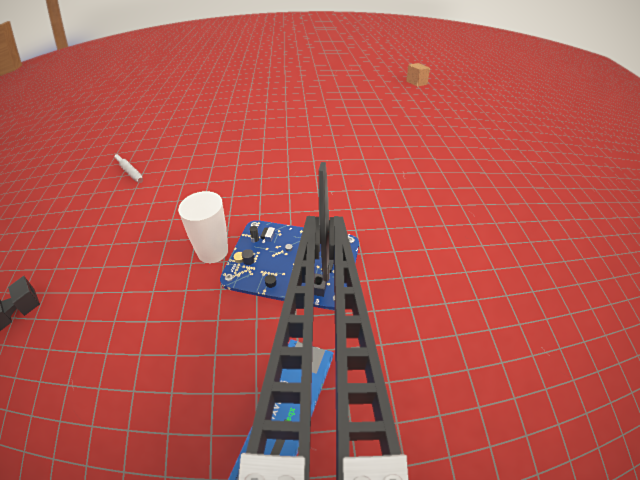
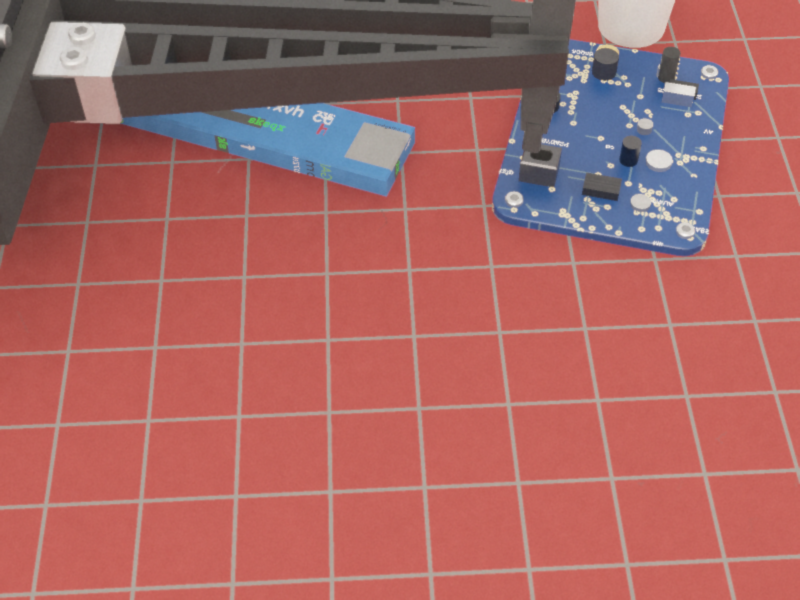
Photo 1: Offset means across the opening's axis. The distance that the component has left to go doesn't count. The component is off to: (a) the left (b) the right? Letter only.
b
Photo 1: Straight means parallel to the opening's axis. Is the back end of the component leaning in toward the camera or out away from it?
away
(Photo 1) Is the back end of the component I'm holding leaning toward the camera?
No.
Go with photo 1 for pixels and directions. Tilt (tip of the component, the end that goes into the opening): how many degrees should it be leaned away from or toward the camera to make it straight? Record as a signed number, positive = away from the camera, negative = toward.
2°
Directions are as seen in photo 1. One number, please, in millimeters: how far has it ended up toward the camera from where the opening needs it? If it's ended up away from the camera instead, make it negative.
+3 mm
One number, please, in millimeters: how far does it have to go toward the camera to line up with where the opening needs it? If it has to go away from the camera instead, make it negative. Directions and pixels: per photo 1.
-3 mm
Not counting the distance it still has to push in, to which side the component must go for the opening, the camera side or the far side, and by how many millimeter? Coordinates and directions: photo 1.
To the far side, 3 mm.
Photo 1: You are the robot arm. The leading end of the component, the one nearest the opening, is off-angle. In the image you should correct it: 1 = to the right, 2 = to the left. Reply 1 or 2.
2
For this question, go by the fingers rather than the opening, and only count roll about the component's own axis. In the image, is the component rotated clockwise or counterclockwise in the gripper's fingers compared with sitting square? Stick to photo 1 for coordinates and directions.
clockwise
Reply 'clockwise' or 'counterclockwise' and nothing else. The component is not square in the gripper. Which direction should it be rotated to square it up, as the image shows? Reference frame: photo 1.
counterclockwise
